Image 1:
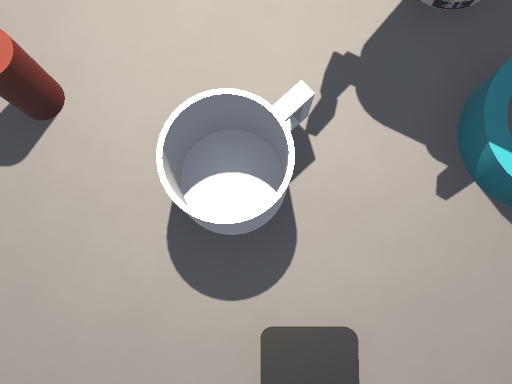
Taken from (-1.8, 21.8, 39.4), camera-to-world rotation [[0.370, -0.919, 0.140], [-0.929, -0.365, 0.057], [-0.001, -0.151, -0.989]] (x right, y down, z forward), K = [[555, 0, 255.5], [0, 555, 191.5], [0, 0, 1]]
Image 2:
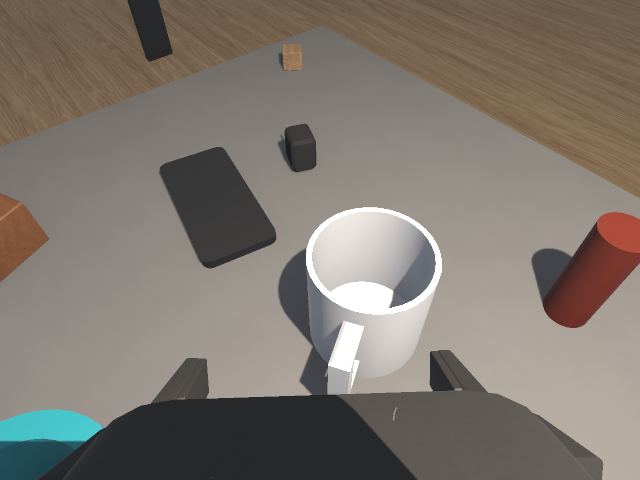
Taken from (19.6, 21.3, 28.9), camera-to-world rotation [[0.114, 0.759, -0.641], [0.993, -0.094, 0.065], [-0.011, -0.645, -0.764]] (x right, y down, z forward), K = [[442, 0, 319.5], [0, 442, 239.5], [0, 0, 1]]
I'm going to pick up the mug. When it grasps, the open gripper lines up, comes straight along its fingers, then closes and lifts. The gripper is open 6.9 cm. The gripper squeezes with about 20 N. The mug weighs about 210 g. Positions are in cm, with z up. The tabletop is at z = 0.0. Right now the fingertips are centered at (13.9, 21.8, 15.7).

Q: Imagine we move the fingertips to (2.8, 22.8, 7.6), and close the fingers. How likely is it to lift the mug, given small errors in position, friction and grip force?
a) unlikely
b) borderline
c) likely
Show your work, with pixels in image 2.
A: Open fingertips: (261, 254) and (373, 251)
Their height above the table: 7.6 cm
Way in: clear.
The fingers overlap it by 1.7 cm from their tips.
Width at the pads: 0.5 cm
Once gripped, the pads press on it about 10° from head-on.
Weight: about 210 g
Center of mass: (365, 306)
The pads can hold that.
Answer: c

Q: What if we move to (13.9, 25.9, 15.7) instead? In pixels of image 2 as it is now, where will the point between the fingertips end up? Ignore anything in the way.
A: (447, 356)

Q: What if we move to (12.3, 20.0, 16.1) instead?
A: (259, 326)
